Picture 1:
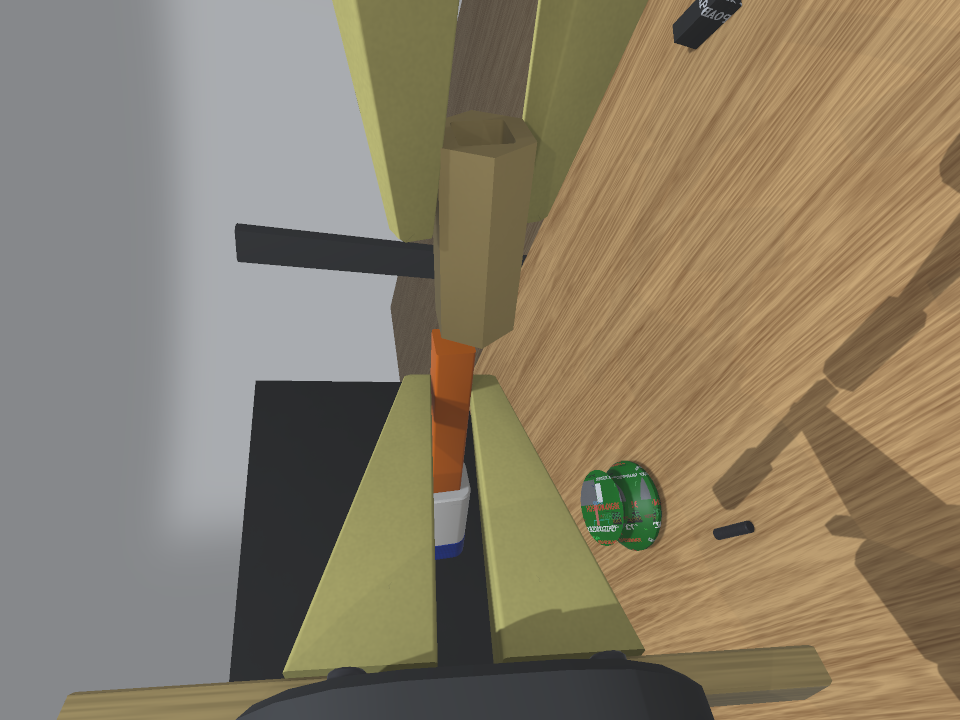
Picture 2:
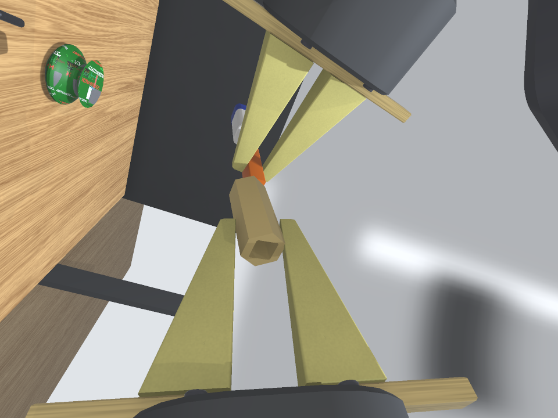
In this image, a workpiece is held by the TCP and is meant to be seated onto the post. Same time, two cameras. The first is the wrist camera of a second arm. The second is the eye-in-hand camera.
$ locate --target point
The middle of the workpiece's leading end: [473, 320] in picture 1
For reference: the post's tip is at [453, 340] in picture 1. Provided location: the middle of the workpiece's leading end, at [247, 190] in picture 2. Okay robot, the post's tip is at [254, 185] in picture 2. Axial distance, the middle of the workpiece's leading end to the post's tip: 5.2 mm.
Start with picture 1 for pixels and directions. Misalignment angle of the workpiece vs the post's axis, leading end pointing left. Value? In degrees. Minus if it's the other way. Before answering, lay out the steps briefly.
Leading end at [473, 320]
30 mm back along its center line: [478, 206]
If it were straight, that would be at [485, 201]
The difference has a component of 6.7 px left
At about 5.14 px/mm, that's 6.7 / 5.14 = 1.3 mm
Its tail end leans asin(1.3 / 30) = 2° that way, so its leading end points right
Final answer: -2

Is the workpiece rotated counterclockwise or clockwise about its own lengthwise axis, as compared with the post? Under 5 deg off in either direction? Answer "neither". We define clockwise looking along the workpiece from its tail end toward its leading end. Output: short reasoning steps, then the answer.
Across its leading end, its midline runs from [438, 324] to [508, 316]
Matched to the post, that would run from [438, 324] to [508, 316]
So it's rolled about 0°
Final answer: neither

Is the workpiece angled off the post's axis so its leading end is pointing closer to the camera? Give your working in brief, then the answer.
Leading end at [473, 320]
30 mm back along its center line: [478, 206]
If it were straight, that would be at [485, 201]
The difference has a component of 4.8 px closer to the camera
At about 2.36 px/mm, that's 4.8 / 2.36 = 2.0 mm
Its tail end leans asin(2.0 / 30) = 4° that way, so its leading end points farther from the camera
Final answer: no

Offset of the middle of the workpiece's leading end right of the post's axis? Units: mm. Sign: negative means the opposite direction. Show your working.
Leading end at [473, 320], post at [453, 340]
Gap along the axis ≈ 5.2 mm
Pushed straight on, it lands at [471, 337]
Its miss has a component of 18.1 px right
Scale that way ≈ 4.12 px/mm
Offset = 18.1 / 4.12 = 4.4 mm
Final answer: 4.4

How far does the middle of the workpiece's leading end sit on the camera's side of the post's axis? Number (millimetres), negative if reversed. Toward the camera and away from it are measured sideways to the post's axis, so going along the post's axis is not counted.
-1.9

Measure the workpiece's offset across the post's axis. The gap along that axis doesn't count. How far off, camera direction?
1.9 mm too far from the camera.
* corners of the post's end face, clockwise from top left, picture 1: [431, 329], [469, 326], [476, 352], [436, 355]
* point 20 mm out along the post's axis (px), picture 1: [458, 270]
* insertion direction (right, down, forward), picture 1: [-0.08, 0.73, 0.68]
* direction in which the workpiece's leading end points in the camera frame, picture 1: [-0.03, 0.68, 0.73]
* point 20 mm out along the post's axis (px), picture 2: [259, 209]
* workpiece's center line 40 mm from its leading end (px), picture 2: [261, 243]
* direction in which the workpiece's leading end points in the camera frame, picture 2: [-0.23, -0.60, 0.77]
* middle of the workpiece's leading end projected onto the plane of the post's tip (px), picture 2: [246, 184]
